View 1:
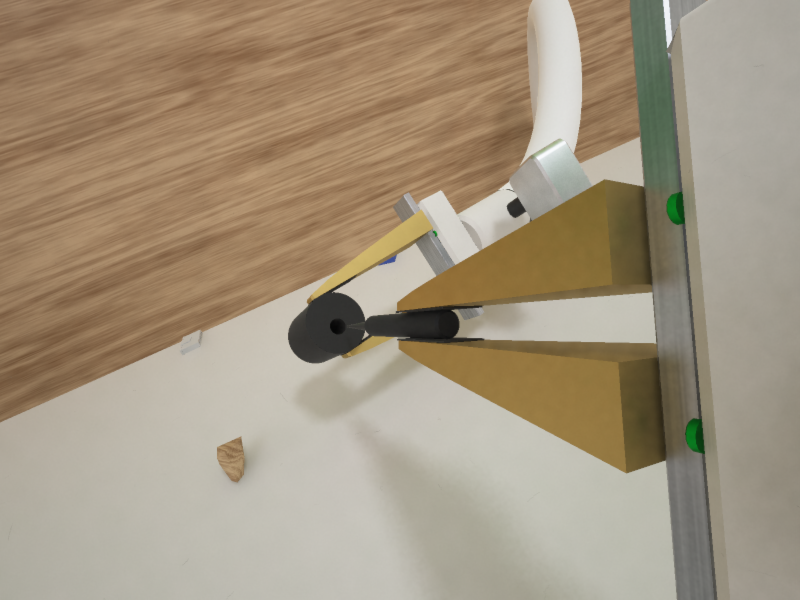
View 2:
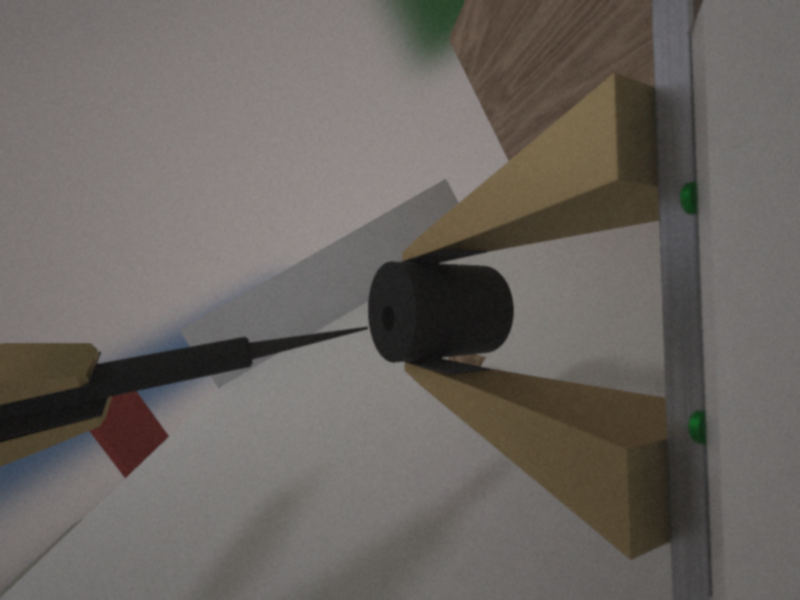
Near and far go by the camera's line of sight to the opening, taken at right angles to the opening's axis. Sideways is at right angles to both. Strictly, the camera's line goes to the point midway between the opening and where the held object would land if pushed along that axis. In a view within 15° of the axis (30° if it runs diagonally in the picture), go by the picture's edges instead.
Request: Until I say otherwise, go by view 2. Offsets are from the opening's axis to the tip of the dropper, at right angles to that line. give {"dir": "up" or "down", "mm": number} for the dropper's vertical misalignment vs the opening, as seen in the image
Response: {"dir": "down", "mm": 3.3}

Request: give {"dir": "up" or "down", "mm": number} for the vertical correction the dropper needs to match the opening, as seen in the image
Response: {"dir": "up", "mm": 3.3}

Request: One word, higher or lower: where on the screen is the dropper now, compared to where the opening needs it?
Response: lower

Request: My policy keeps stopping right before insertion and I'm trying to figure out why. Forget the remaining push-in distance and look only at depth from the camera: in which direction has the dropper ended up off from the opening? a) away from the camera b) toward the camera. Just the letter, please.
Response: b

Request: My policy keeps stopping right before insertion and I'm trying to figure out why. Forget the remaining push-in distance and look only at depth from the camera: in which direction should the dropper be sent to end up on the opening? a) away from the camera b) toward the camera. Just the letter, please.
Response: a

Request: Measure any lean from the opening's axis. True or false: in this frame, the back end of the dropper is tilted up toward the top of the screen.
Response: False

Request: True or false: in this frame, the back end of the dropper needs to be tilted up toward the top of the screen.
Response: True

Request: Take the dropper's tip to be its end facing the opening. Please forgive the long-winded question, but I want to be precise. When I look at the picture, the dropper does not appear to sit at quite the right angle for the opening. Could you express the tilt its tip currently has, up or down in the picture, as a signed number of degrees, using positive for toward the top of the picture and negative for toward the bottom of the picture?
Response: +8°

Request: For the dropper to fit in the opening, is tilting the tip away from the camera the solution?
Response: Yes

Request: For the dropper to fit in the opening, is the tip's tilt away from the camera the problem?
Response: No

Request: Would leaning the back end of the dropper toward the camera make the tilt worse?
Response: No
